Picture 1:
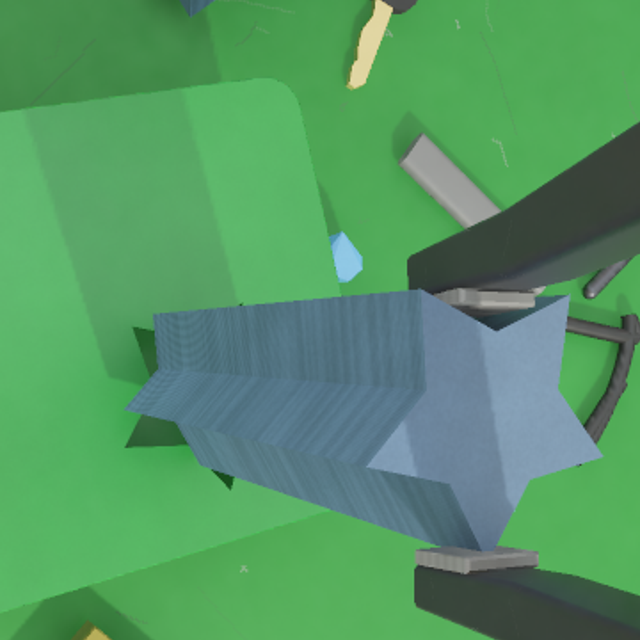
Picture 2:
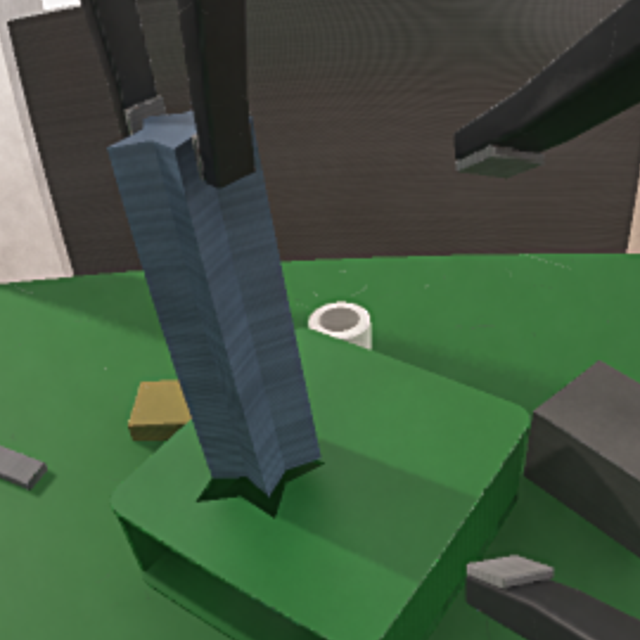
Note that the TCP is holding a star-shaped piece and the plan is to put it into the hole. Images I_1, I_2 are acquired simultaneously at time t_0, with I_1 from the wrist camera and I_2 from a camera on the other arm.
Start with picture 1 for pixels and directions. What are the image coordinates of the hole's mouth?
(207, 394)
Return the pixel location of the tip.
(200, 382)
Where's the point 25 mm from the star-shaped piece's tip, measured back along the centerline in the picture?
(233, 386)
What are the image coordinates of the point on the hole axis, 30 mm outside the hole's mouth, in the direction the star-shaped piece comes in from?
(245, 389)
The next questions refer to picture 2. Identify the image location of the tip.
(265, 455)
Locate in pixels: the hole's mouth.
(255, 467)
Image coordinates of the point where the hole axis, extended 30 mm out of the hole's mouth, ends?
(243, 412)
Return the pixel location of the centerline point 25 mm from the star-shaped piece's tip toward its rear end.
(251, 406)
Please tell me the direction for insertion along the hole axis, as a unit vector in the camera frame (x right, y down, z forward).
[0.05, 0.74, 0.67]
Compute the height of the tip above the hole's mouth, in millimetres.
5.8 mm
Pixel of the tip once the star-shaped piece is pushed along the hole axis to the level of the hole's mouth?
(267, 465)
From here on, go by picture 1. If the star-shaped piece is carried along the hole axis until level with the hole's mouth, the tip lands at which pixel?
(193, 384)
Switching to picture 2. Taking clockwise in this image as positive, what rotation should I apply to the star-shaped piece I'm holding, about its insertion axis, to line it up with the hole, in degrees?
-13°
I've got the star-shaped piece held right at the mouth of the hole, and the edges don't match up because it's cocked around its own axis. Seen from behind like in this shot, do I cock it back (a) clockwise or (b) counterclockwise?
b
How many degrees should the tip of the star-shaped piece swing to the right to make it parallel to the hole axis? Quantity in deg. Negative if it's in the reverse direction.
-3
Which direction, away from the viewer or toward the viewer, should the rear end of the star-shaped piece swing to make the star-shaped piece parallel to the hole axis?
Toward
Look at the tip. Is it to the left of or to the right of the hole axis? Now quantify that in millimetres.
Right, 4.9 mm
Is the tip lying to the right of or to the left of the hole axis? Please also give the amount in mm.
Right, 4.9 mm
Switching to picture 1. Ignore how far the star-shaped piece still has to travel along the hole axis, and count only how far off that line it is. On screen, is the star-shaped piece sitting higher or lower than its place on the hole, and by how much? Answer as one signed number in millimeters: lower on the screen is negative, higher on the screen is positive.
+3.3 mm
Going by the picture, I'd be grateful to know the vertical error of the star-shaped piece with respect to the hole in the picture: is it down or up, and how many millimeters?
Up, 3.3 mm
